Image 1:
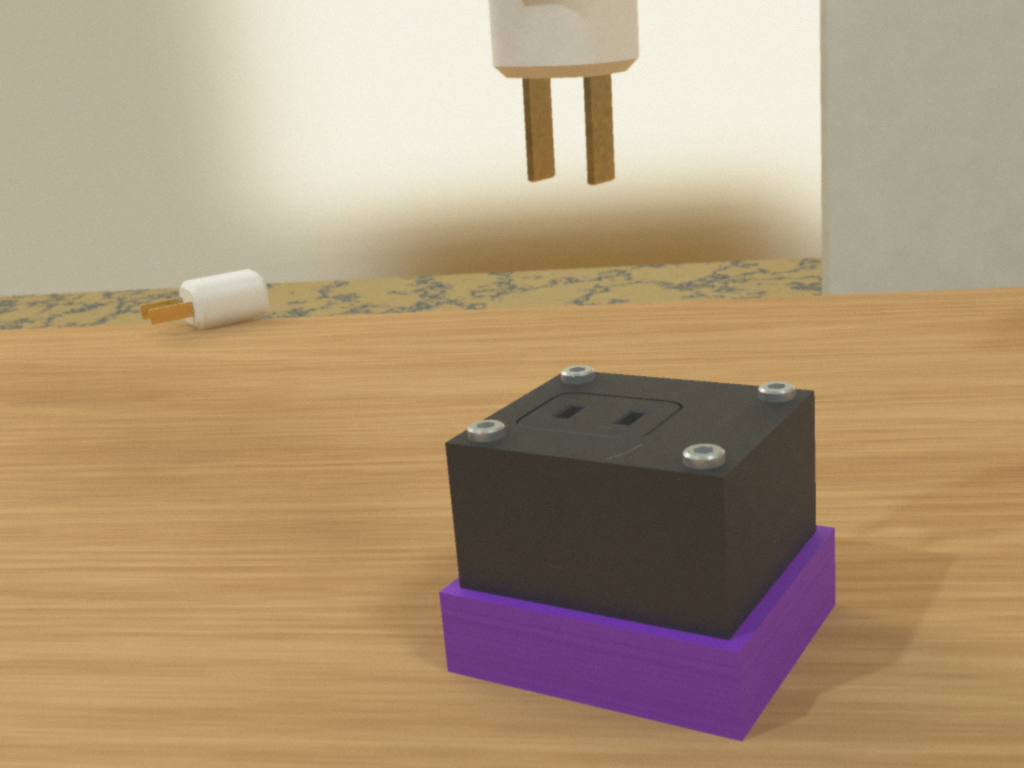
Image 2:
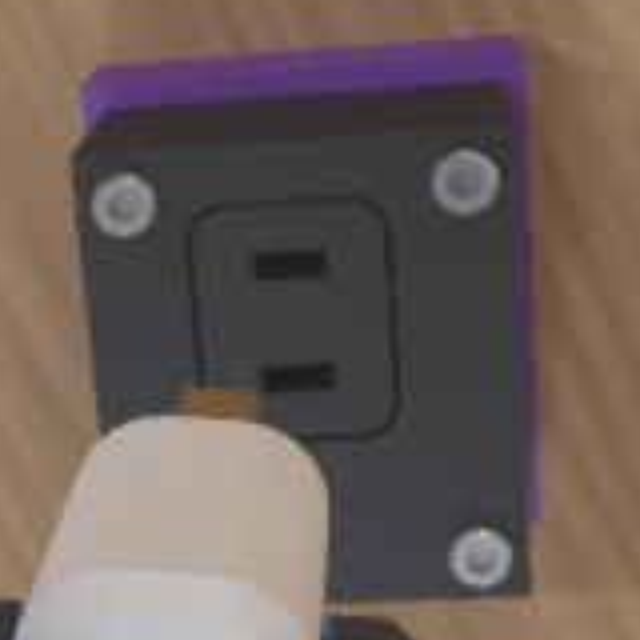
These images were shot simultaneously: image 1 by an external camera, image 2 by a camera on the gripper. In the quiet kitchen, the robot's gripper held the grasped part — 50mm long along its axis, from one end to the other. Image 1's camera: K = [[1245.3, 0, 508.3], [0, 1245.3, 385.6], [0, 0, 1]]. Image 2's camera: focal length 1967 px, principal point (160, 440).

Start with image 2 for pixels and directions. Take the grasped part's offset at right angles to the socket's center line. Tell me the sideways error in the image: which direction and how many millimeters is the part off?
Left, 4.4 mm
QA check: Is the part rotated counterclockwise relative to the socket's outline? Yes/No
No
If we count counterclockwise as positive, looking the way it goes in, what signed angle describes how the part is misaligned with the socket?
-7°
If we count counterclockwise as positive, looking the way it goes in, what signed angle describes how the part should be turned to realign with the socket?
7°
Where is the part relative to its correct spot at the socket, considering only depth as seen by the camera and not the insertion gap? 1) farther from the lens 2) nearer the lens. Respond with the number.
1
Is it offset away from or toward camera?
Away
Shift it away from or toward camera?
Toward
